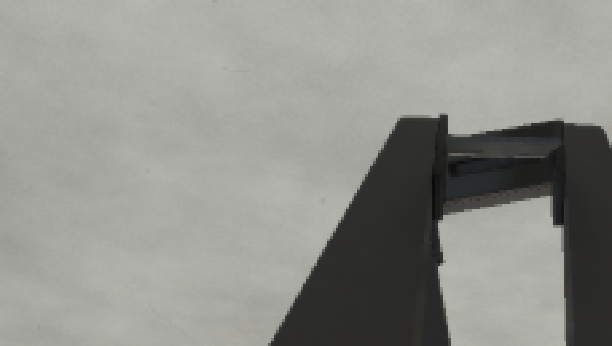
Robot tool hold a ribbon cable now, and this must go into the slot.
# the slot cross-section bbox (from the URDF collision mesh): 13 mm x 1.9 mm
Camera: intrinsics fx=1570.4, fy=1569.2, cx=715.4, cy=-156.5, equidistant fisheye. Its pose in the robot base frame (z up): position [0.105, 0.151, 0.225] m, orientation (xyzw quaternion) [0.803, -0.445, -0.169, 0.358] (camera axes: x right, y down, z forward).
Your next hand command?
Tilt the ribbon cable's tail end 4 degrees up in the image, pivoting on its tip. Turn it 12 degrees counterclockwise, as seen from its tail end. Shift the ribbon cable 1.7 mm up in the image. Then push it straight in.

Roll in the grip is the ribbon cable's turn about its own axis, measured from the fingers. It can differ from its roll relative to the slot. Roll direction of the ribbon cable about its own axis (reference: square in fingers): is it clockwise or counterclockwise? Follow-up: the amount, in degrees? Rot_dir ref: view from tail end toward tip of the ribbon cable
counterclockwise, 1 degree

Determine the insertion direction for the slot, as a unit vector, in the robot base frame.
[-0.81, -0.39, -0.43]

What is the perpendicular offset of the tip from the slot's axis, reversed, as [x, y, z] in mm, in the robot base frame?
[0.5, 0.7, -1.6]

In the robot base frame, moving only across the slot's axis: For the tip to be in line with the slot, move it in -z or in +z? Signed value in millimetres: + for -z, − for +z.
+1.6

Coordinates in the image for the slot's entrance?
(494, 161)

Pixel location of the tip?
(497, 153)

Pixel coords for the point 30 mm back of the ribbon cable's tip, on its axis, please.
(501, 143)

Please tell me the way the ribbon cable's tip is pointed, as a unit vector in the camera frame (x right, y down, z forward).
[-0.16, 0.23, 0.96]

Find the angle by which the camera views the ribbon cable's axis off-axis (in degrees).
2 degrees

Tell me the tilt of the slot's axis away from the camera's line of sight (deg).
6 degrees

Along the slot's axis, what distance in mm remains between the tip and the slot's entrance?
Hard to tell from nearly end-on: about 13 to 37 mm. A look from the side would help.

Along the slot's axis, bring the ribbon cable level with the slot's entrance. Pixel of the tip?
(496, 173)
